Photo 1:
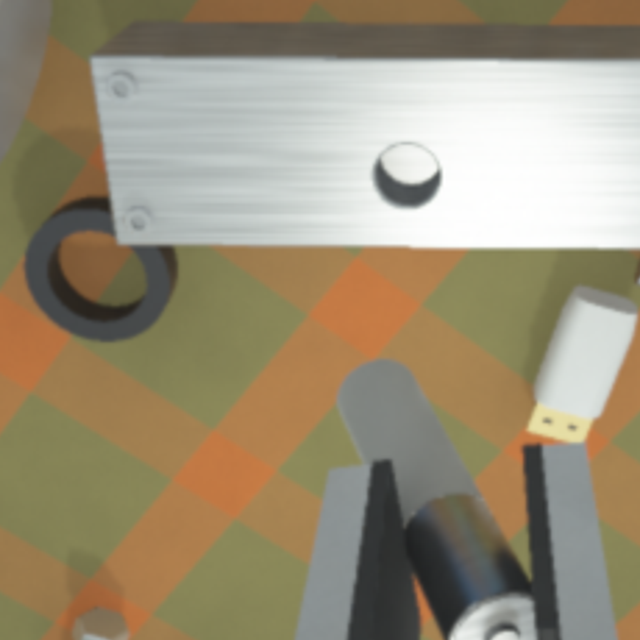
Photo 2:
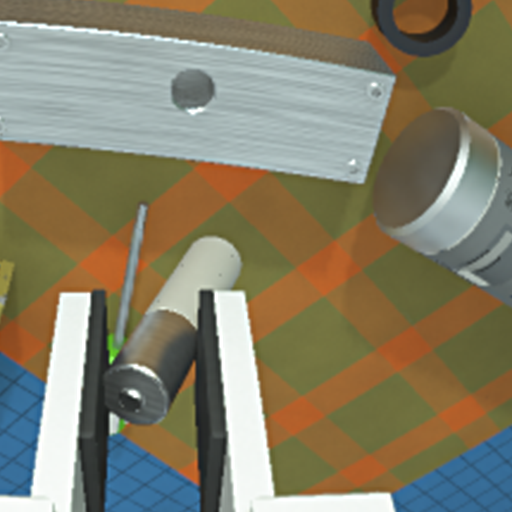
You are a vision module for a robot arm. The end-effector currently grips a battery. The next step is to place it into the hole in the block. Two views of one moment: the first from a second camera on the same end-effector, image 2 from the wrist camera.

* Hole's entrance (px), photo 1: [407, 176]
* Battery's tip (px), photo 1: [376, 392]
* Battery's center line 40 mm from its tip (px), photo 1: [485, 605]
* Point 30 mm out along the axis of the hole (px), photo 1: [398, 233]
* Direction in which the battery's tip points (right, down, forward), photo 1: [-0.34, -0.52, 0.78]
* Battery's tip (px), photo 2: [214, 261]
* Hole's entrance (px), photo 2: [193, 90]
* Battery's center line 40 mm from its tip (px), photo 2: [142, 381]
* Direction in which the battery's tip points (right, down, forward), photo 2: [0.34, -0.49, 0.80]
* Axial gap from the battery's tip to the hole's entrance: 84.8 mm
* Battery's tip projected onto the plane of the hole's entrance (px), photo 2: [192, 89]
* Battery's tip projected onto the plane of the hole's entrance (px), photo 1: [408, 178]

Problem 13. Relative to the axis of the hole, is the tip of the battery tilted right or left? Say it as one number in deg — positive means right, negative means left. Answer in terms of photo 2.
18

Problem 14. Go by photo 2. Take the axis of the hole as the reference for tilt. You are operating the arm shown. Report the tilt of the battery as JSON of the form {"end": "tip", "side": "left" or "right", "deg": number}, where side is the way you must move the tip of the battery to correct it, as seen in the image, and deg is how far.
{"end": "tip", "side": "left", "deg": 18}

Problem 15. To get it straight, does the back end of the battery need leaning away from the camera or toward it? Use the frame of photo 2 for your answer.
Away from the camera

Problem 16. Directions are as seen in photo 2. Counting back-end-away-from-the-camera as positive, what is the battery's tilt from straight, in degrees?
-11 degrees

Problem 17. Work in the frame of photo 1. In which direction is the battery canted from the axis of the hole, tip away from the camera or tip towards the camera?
Towards
